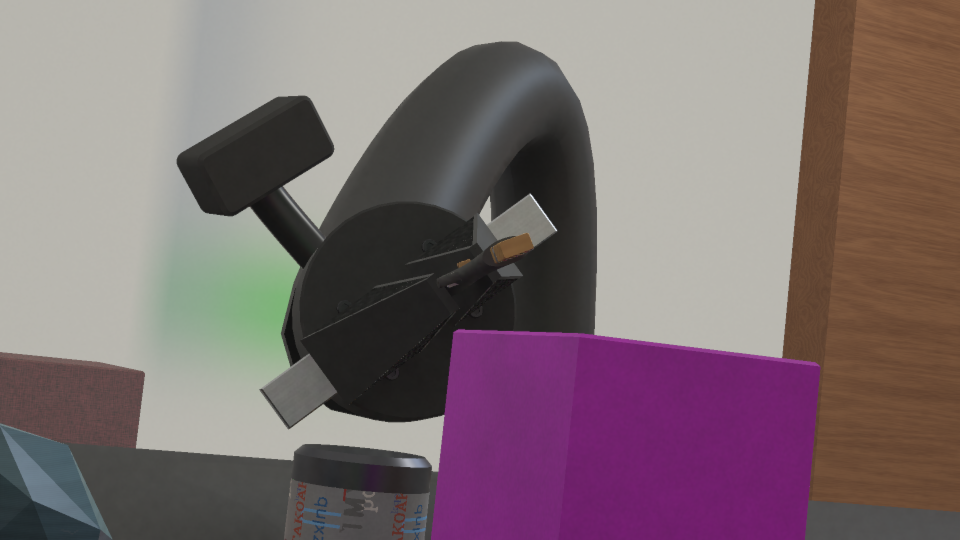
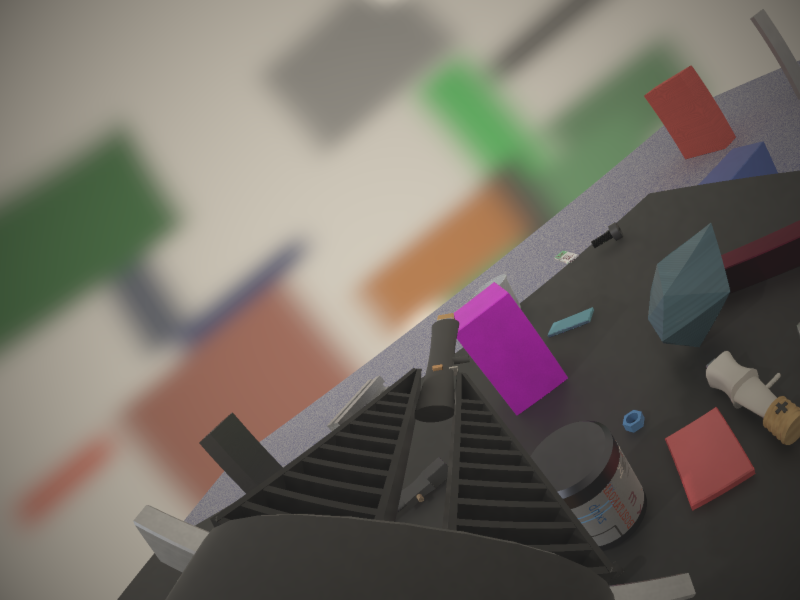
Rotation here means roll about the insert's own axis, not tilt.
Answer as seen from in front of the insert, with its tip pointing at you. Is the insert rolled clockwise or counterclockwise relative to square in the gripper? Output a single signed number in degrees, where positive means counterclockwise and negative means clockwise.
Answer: -16
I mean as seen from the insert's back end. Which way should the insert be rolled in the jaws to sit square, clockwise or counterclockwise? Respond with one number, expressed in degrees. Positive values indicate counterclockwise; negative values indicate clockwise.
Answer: -16
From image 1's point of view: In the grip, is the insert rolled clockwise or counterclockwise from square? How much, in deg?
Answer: clockwise, 16°
